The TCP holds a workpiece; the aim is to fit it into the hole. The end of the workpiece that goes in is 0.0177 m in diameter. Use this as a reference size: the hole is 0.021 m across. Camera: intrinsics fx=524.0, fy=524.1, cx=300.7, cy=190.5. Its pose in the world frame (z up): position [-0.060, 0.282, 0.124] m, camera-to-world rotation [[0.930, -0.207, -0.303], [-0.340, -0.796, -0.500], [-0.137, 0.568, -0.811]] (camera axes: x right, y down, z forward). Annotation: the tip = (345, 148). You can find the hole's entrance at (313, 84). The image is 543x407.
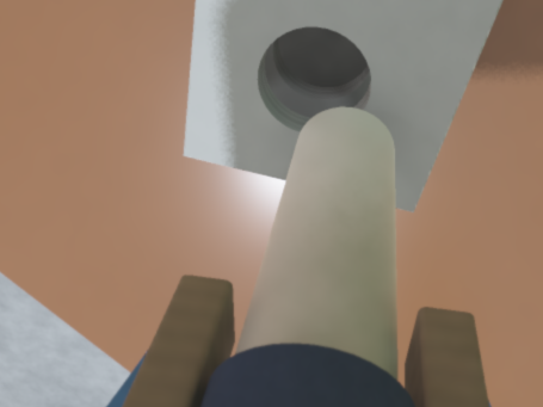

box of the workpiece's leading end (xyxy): [302, 109, 389, 184]
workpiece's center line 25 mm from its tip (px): (333, 236)
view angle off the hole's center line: 24 deg
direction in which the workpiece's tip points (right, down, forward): [0.14, -0.57, 0.81]
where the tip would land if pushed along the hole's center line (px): (347, 132)
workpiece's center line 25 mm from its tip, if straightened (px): (333, 236)
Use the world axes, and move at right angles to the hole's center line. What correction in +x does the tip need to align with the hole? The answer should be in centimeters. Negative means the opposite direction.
-0.3
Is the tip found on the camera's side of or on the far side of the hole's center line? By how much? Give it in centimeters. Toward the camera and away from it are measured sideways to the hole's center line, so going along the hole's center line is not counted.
0.8 cm to the far side
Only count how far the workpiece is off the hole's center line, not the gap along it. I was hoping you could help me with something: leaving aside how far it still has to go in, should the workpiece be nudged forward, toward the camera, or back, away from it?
forward
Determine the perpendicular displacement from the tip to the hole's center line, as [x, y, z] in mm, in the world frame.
[-3.0, 11.3, 0.0]
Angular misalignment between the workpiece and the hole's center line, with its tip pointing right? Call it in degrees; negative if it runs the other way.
0
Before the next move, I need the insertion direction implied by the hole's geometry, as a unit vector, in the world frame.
[0.00, 0.00, -1.00]
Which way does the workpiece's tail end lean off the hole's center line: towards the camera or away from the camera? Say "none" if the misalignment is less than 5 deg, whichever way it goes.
none
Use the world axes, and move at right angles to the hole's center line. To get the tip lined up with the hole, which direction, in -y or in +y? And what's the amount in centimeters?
1.1 cm +y
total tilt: 0 deg
